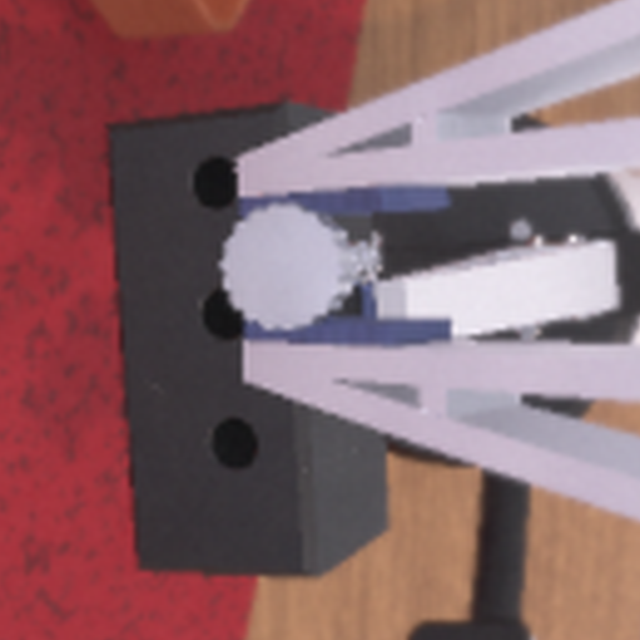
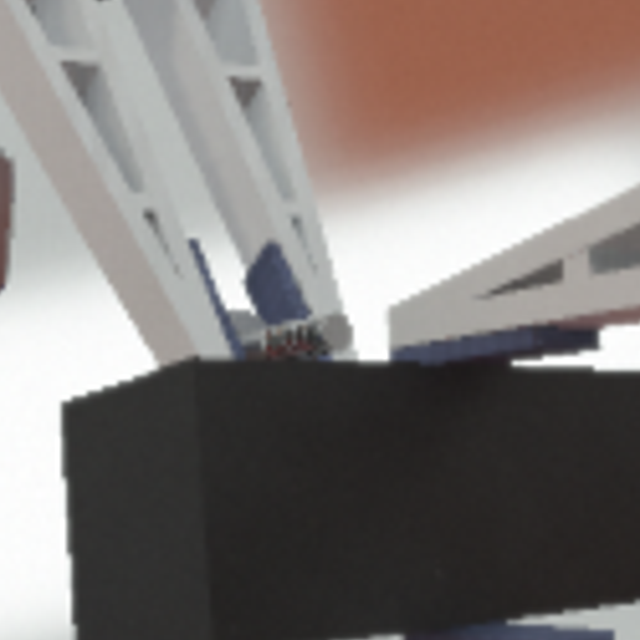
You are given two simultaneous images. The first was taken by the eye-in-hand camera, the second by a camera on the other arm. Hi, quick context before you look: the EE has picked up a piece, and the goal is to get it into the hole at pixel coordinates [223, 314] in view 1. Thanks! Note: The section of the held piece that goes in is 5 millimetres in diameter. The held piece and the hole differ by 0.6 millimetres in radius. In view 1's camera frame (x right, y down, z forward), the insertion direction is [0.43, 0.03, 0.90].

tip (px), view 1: (360, 262)
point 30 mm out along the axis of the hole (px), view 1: (99, 332)
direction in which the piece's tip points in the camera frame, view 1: [0.38, 0.04, 0.93]
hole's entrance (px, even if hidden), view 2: (326, 486)
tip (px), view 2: (337, 331)
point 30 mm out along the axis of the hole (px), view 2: (199, 505)
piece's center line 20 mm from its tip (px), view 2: (251, 349)
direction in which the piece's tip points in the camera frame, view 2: [0.60, -0.05, -0.80]
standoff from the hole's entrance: 2.8 mm
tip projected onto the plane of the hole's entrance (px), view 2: (351, 327)
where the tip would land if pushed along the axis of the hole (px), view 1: (367, 261)
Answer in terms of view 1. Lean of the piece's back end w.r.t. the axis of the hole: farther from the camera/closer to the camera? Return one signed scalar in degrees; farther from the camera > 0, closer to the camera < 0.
-3.3
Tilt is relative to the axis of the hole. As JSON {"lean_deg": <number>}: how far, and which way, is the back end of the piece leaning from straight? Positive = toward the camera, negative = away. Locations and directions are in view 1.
{"lean_deg": 3.3}
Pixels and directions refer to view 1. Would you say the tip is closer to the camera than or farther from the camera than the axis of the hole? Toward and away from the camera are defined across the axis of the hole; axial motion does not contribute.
closer
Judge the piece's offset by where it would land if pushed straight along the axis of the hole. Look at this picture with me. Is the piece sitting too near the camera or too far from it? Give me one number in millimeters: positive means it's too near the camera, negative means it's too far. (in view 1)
+19.0 mm
